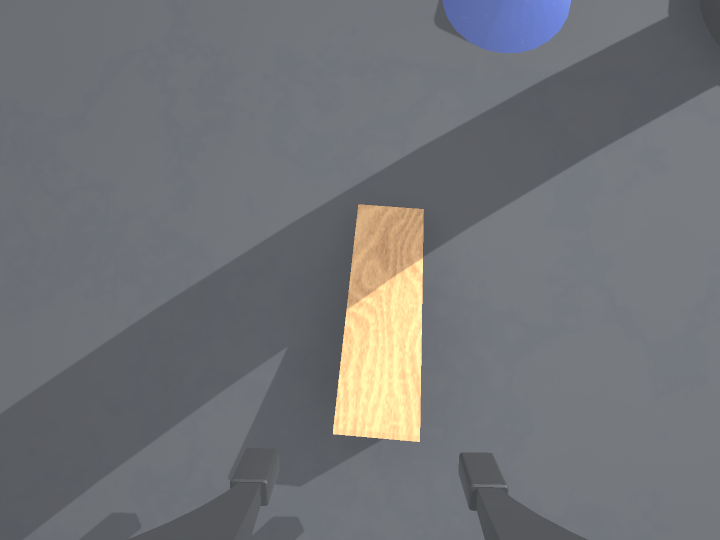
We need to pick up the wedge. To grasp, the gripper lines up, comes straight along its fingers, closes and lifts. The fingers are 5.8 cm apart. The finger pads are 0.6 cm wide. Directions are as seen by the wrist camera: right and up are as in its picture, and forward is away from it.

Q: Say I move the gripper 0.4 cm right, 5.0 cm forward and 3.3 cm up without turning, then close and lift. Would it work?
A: Yes.

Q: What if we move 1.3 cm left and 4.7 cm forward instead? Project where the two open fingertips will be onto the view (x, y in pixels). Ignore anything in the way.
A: (267, 415) and (404, 418)

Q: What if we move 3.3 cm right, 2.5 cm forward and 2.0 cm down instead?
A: (377, 487) and (531, 490)
